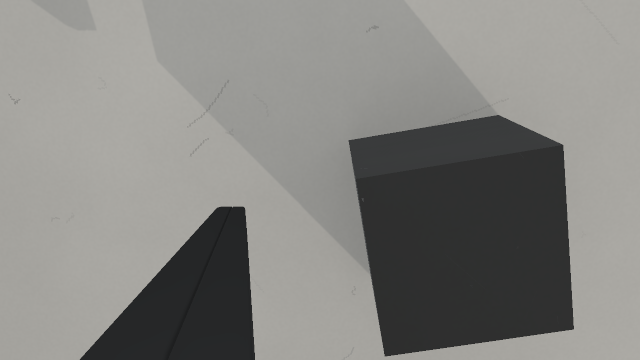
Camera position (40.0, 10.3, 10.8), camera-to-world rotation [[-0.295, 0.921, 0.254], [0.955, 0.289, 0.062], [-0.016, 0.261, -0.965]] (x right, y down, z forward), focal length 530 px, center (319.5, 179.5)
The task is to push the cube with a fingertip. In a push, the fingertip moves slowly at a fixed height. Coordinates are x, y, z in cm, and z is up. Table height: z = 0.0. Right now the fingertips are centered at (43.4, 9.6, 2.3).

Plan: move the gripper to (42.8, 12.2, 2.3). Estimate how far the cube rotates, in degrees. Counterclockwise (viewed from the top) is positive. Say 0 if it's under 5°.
0

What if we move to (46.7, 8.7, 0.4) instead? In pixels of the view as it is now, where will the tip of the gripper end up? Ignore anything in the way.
(171, 315)
